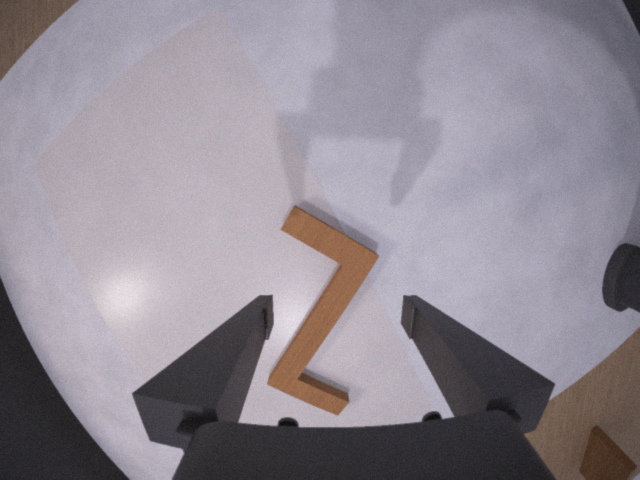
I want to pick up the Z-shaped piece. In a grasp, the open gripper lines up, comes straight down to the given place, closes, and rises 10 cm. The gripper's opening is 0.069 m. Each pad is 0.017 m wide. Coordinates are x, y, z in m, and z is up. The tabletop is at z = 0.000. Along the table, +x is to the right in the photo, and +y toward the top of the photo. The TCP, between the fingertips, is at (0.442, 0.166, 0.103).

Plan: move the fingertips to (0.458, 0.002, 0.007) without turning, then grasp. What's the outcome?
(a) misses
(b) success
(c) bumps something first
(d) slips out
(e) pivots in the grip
d
